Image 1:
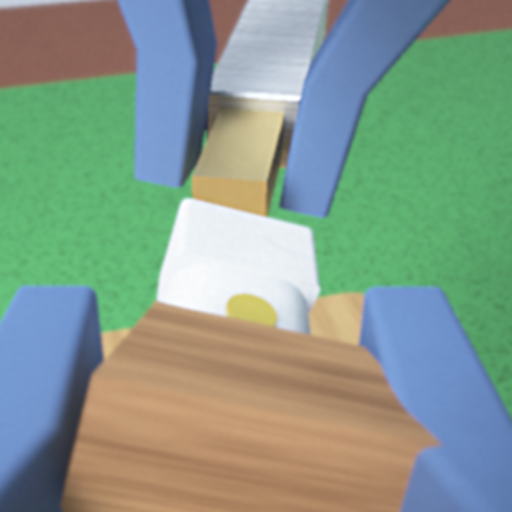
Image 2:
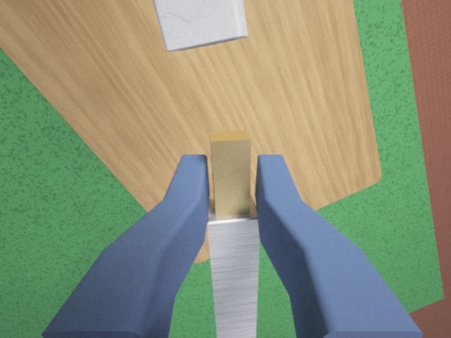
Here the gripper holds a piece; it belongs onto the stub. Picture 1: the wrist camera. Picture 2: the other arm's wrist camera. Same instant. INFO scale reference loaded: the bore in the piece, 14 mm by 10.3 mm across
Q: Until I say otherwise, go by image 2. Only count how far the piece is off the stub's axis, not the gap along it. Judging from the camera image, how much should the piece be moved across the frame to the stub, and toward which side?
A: 5 mm toward the right
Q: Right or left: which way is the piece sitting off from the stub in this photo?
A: left
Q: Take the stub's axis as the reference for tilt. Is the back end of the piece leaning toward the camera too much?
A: No
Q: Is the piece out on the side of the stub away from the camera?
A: No
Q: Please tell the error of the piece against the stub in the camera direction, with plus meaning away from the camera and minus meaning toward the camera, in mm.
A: -8 mm
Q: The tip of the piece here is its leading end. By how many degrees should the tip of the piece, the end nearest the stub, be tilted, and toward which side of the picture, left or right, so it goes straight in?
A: 9° to the left
